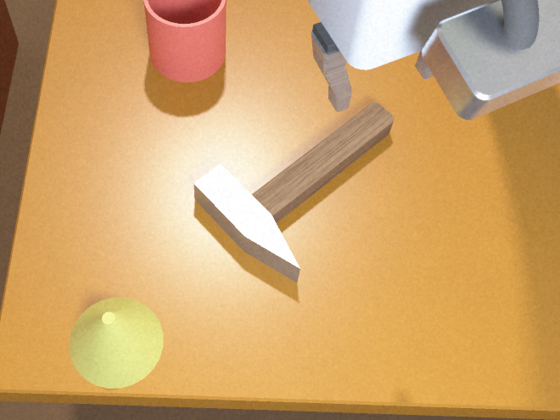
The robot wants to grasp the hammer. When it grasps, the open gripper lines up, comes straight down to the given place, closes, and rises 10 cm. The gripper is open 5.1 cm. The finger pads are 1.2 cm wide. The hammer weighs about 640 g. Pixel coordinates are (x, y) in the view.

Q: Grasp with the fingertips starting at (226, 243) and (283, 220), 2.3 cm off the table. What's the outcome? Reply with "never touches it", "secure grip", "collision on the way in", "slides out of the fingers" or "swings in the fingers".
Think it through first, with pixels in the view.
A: Way in: clear.
The fingers overlap it by 0.6 cm from their tips.
Width at the pads: 2.9 cm
Once gripped, the pads press on it about 10° from head-on.
Weight: about 640 g
Center of mass: (249, 213), 2.1 cm horizontally from the middle of where it's gripped
The pads can hold that.
Answer: secure grip
